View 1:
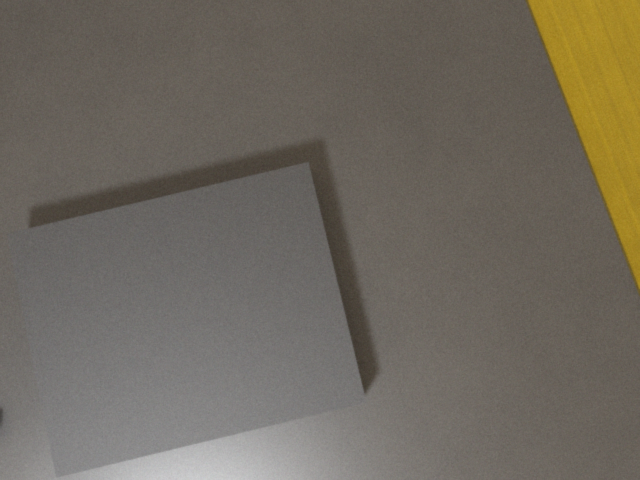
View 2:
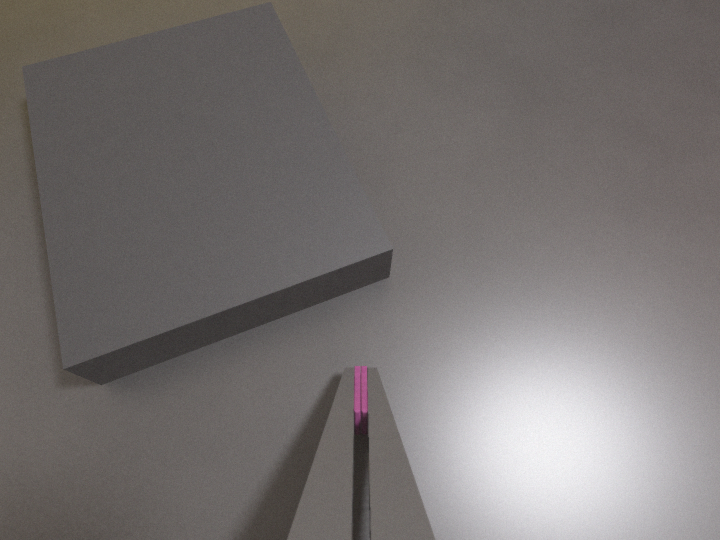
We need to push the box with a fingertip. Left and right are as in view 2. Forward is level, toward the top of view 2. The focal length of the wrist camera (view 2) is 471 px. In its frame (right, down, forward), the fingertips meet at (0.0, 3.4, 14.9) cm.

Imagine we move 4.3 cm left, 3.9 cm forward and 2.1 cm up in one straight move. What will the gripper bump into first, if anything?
The box
